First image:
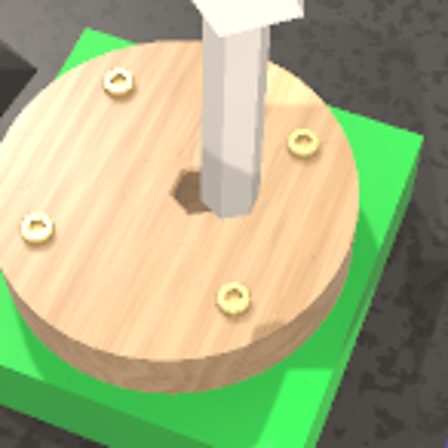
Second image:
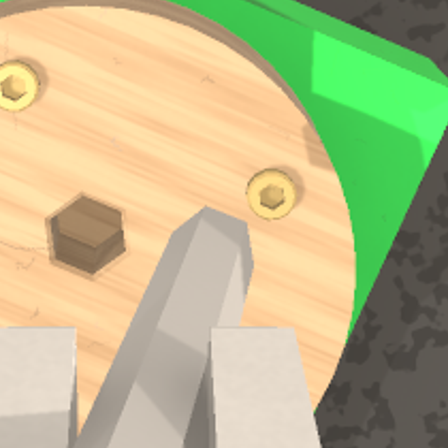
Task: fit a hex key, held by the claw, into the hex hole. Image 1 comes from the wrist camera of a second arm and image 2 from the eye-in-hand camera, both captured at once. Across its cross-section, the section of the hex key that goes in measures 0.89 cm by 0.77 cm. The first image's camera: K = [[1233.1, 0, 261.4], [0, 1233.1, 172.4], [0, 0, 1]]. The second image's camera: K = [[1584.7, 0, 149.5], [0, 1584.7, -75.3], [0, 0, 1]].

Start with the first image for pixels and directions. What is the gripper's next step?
Tilt the hex key's rear end 3 degrees to the left and 8 degrees toward the viewer, pivoting on its tip. Twist it 3 degrees clockwise, as seen from its rear end. Shift the hex key 4.6 mm to the left and 13.7 mm away from the viewer. Then push it straight in.
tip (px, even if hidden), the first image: (230, 199)
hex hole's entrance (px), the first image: (200, 189)
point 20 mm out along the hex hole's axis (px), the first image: (195, 123)
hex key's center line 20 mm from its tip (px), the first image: (233, 107)
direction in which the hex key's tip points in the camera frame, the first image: [-0.04, 0.64, 0.77]
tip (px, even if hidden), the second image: (213, 247)
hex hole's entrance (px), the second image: (87, 236)
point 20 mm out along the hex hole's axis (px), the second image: (80, 296)
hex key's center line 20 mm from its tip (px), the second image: (192, 307)
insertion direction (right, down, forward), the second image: [0.00, -0.11, 0.99]
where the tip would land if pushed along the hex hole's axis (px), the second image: (206, 193)
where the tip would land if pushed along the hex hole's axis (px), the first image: (232, 260)

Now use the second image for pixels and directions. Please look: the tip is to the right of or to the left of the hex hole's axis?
right
